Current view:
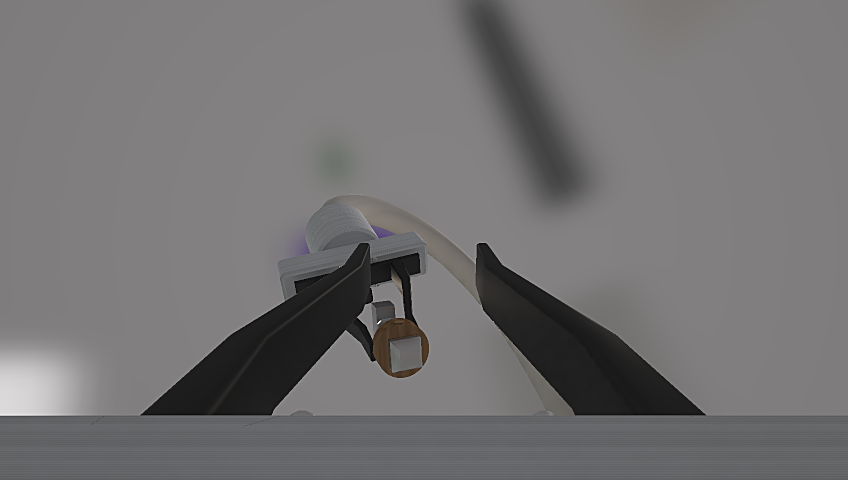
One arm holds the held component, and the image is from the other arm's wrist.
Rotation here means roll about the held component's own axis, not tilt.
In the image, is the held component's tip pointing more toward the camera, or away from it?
Toward

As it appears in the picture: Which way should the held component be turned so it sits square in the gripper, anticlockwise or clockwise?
Anticlockwise

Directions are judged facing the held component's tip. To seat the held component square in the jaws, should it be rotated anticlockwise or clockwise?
Anticlockwise
